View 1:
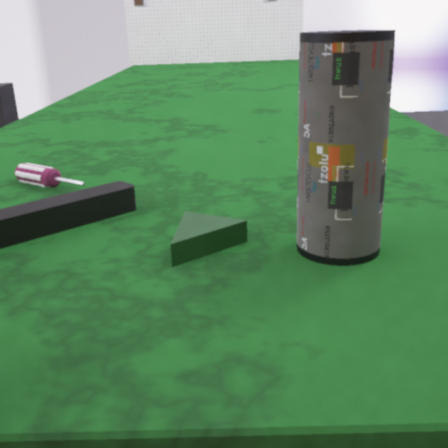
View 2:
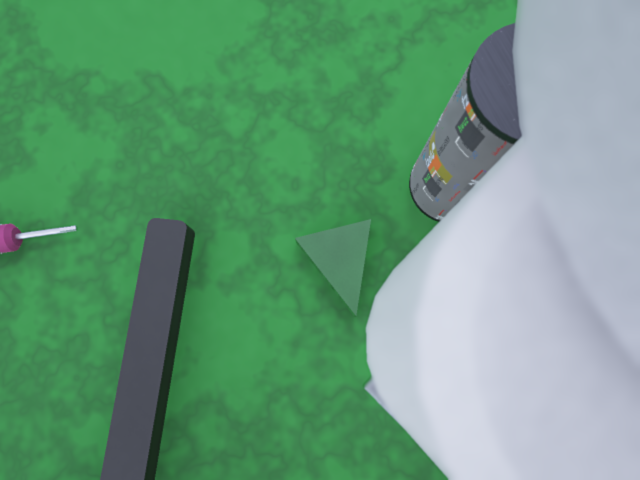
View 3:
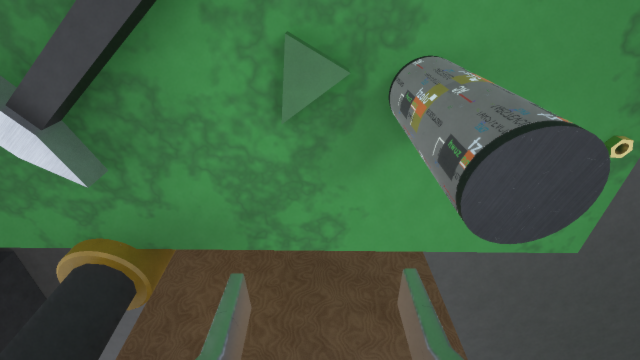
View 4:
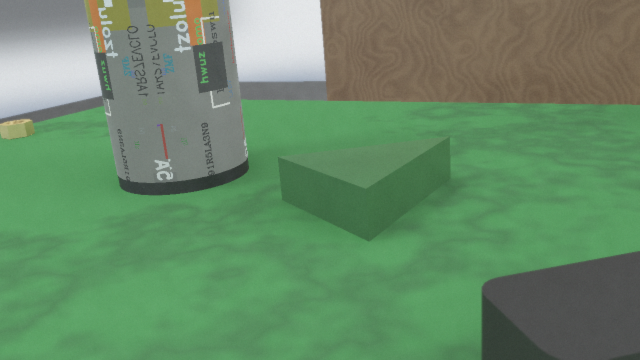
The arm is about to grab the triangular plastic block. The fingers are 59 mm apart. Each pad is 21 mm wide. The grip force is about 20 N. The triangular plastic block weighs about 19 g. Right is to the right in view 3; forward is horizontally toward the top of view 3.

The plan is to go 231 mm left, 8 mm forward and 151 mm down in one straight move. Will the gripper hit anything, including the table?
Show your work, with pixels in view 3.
Path of the gripper's tip: (323, 289) to (27, 127)
Height above the table: 150 mm to -1 mm
After 225 mm, a finger hits the hammer at (22, 157).
Answer: Yes.
